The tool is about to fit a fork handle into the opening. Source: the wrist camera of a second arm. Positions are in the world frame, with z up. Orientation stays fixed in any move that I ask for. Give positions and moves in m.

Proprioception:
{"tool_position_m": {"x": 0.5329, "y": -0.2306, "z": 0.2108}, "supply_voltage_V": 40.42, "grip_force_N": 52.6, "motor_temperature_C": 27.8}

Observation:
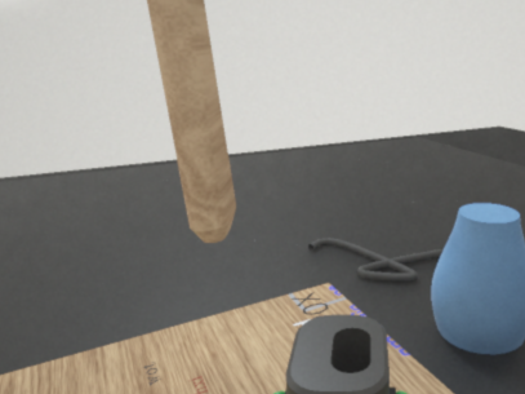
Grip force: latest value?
52.6 N
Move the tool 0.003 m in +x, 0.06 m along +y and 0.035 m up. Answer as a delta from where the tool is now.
{"x": 0.0030, "y": 0.0600, "z": 0.0350}
